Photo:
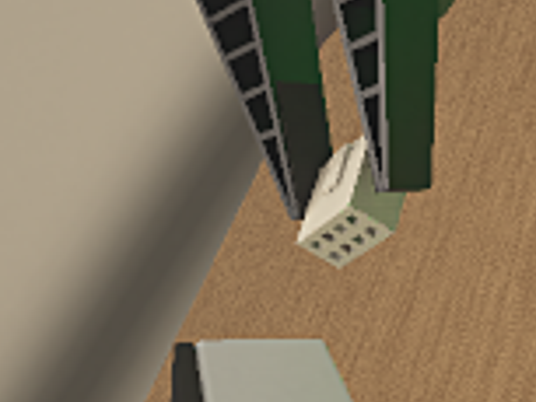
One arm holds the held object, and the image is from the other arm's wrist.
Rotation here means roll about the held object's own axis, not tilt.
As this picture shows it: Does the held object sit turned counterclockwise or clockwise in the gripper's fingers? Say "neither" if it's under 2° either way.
counterclockwise
